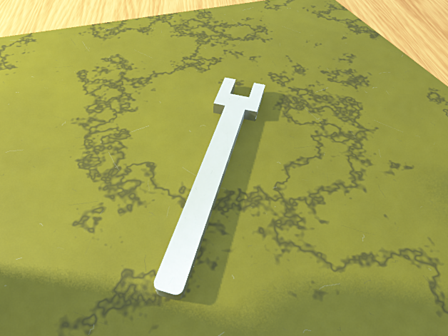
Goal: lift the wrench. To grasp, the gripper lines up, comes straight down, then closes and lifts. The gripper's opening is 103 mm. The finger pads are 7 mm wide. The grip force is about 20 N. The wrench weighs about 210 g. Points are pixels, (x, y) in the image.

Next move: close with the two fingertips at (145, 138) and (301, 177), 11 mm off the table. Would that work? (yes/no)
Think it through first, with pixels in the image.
Way in: clear.
Between the pads: nothing. They close 2 mm short of it.
Answer: no
